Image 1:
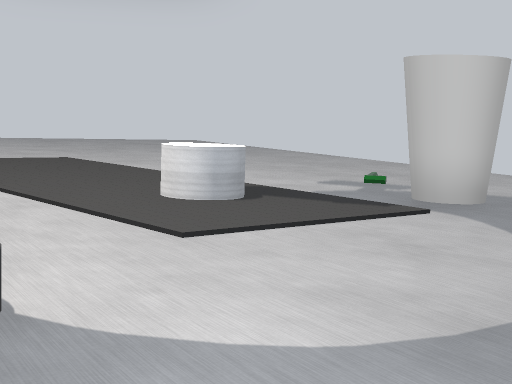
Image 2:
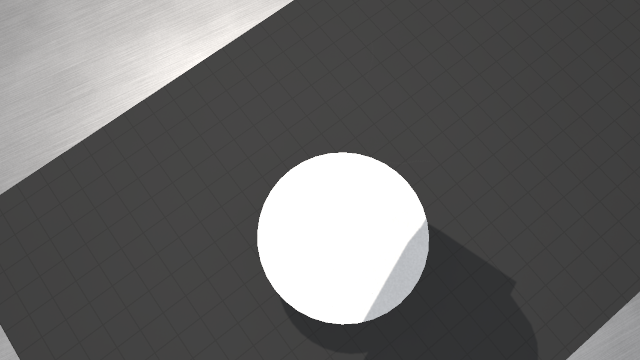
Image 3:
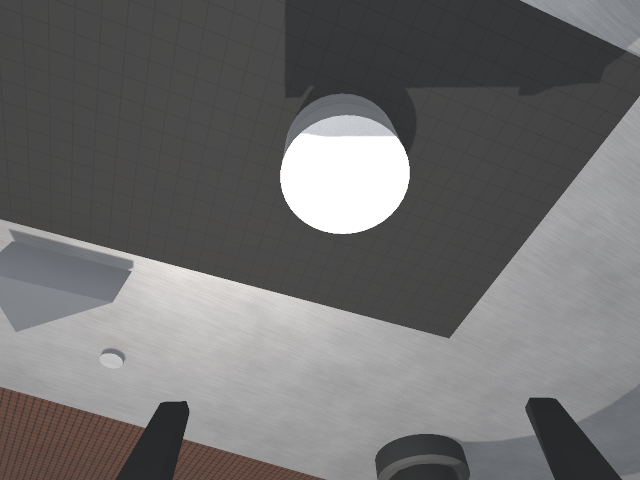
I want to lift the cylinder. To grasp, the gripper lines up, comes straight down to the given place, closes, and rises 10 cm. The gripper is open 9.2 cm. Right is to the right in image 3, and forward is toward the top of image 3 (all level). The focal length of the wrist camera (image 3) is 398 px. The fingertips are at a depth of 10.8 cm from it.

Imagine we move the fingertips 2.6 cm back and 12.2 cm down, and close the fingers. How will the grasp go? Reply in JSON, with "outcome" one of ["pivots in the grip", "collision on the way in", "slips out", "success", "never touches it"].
{"outcome": "never touches it"}
